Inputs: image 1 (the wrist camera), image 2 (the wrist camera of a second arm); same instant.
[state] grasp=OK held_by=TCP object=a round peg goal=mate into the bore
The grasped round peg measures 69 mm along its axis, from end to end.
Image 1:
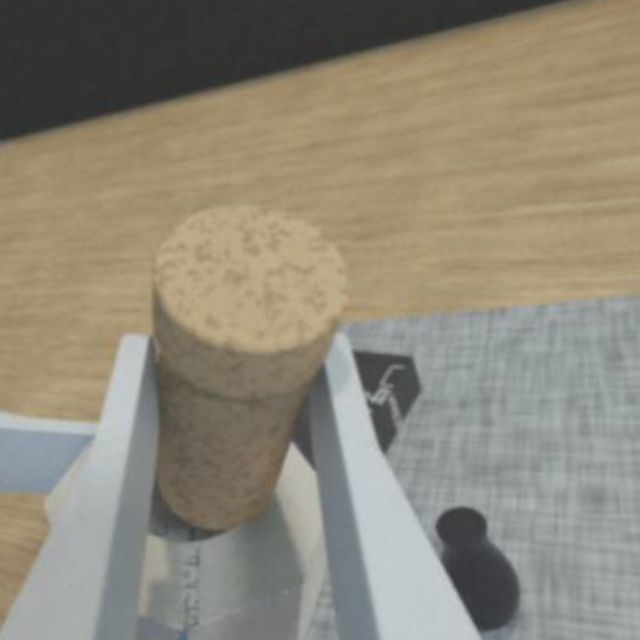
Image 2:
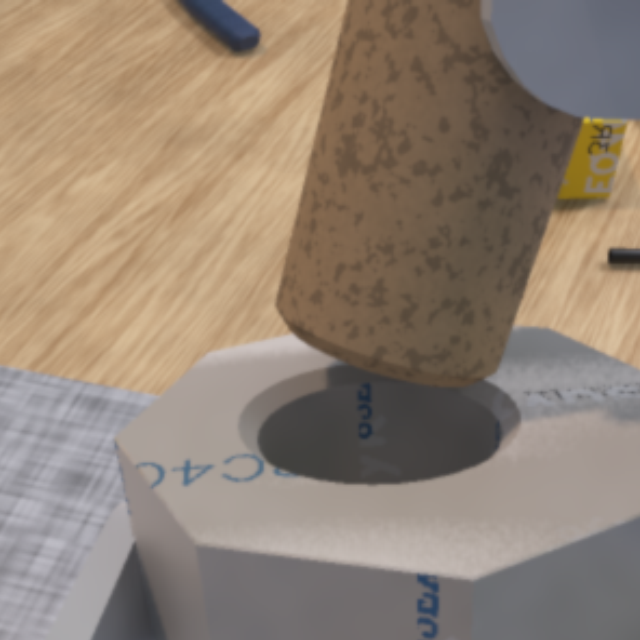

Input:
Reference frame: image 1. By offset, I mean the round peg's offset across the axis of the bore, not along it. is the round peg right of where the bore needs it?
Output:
yes

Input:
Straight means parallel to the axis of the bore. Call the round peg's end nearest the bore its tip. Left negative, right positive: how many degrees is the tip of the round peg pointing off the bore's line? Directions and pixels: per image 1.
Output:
-5°

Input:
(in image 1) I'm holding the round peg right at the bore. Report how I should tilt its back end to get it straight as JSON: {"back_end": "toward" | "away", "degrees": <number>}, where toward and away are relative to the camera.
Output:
{"back_end": "away", "degrees": 19}

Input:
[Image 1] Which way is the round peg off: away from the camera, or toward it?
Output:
toward

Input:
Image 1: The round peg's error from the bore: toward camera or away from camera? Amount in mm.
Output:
Toward camera, 1.8 mm.
